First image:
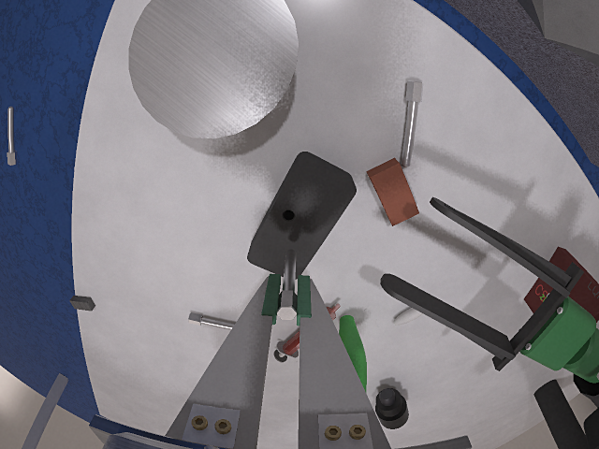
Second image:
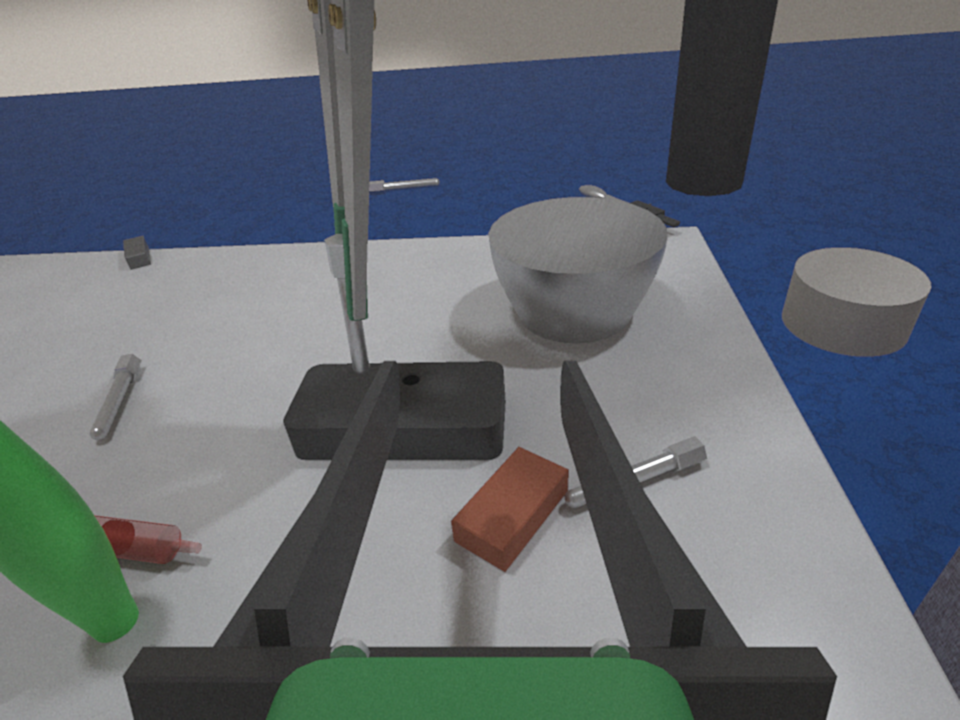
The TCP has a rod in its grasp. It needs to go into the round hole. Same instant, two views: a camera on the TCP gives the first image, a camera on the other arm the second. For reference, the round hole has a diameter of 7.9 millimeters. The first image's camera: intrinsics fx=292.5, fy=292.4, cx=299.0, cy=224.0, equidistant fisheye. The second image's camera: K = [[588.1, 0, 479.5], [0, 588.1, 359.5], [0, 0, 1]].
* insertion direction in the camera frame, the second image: [0.07, 0.80, 0.60]
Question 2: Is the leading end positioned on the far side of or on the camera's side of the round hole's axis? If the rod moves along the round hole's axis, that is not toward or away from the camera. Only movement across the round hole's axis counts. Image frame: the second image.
camera's side
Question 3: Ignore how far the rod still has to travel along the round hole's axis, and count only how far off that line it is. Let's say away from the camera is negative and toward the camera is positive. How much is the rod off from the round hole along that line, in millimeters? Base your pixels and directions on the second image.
+5 mm
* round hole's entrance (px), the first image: (288, 215)
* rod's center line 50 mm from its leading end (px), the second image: (345, 269)
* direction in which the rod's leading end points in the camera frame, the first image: [0.01, -0.44, 0.90]
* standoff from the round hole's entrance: 13 mm
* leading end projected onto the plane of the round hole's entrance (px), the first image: (292, 241)
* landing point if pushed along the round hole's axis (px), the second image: (367, 395)
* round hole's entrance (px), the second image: (411, 379)
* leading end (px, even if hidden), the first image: (291, 251)
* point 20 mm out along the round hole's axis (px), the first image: (286, 230)
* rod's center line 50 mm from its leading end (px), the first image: (287, 298)
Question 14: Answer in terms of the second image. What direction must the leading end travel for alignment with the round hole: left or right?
right
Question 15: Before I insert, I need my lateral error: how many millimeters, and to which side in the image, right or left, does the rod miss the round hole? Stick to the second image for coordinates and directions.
21 mm, left
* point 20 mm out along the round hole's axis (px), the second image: (404, 343)
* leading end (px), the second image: (362, 372)
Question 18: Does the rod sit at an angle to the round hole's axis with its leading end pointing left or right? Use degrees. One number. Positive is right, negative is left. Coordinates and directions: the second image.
-3
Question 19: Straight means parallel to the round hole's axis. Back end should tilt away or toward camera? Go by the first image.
away
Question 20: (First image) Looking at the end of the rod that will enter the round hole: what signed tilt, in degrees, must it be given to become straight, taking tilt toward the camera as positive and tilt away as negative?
3°
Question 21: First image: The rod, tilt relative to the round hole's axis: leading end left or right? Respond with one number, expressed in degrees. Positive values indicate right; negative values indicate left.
0
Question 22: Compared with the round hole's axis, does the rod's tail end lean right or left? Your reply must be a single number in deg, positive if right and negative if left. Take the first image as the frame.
0
